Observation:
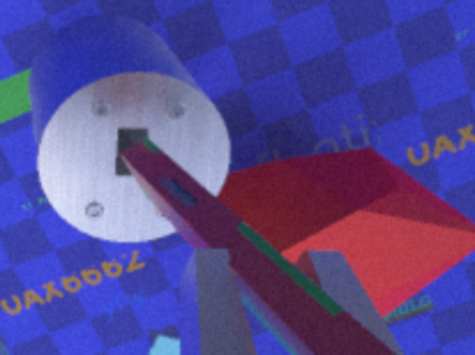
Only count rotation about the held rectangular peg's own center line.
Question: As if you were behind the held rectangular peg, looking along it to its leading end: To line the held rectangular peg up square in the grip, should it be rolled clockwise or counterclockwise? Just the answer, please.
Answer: clockwise
